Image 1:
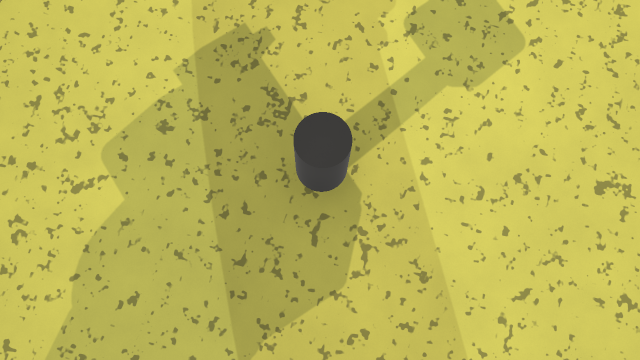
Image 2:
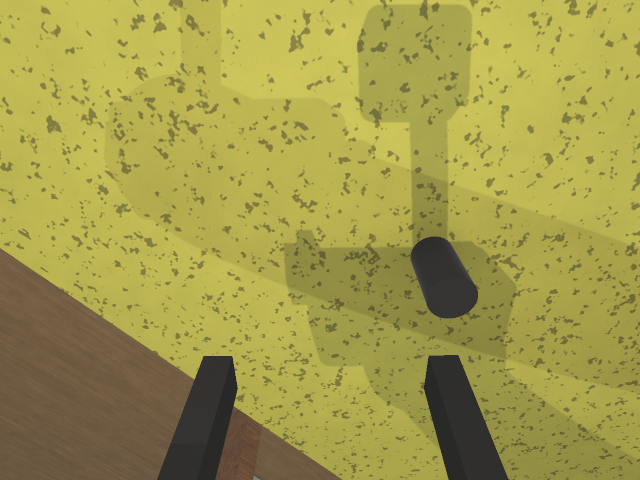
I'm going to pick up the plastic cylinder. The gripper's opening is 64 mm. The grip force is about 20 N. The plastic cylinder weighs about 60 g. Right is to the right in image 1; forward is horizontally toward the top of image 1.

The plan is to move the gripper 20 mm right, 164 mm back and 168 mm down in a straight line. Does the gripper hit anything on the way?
Yes
